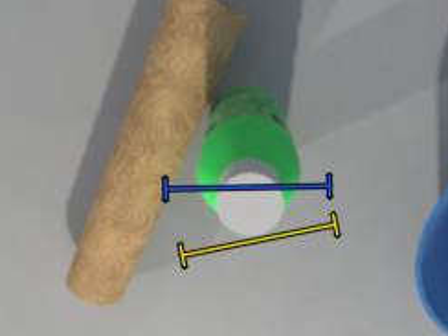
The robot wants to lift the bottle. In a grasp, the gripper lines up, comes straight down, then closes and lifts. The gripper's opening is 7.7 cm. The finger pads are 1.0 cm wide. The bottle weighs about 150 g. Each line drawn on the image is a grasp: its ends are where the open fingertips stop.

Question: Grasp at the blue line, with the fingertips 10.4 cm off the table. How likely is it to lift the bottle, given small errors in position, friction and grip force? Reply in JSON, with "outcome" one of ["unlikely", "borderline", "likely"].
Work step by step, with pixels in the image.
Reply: Open fingertips: (165, 189) and (329, 186)
Way in: clear.
The fingers overlap it by 2.9 cm from their tips.
Width at the pads: 3.5 cm
Once gripped, the pads press on it about 30° from head-on.
Weight: about 150 g
Center of mass: (248, 153), 0.2 cm horizontally from the middle of where it's gripped
The pads can hold that.
Answer: {"outcome": "likely"}
